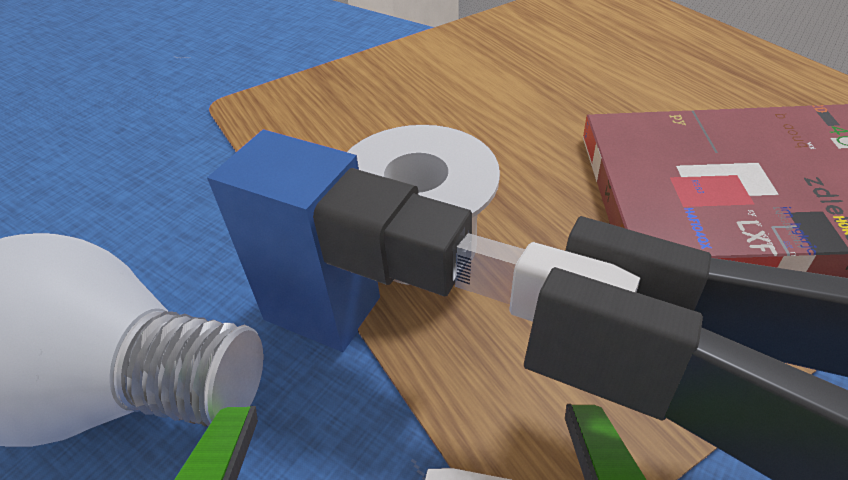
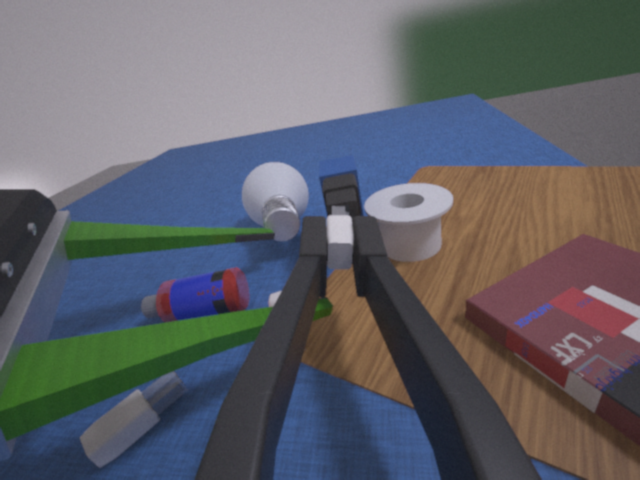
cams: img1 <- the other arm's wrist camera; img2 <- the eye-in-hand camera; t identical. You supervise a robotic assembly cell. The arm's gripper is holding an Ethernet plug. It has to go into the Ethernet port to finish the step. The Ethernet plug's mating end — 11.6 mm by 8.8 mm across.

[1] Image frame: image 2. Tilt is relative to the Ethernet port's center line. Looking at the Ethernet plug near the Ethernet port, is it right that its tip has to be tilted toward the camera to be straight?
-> Yes
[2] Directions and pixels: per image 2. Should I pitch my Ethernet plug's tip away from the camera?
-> No.
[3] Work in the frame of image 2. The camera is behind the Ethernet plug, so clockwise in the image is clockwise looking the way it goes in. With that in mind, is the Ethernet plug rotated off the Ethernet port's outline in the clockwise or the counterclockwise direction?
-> It's rotated off in the clockwise direction.
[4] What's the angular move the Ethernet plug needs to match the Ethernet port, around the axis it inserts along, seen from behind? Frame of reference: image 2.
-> 12 degrees counterclockwise
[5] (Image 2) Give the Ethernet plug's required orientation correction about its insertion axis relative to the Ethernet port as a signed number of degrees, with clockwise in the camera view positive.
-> -12°
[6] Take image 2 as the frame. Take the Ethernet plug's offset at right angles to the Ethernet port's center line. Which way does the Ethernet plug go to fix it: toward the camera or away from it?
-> Away from the camera, 1.2 mm.
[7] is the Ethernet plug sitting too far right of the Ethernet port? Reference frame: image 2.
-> no
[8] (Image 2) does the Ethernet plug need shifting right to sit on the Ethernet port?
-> yes
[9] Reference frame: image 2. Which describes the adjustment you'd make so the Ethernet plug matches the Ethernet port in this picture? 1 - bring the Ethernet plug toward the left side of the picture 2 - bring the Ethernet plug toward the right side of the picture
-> 2
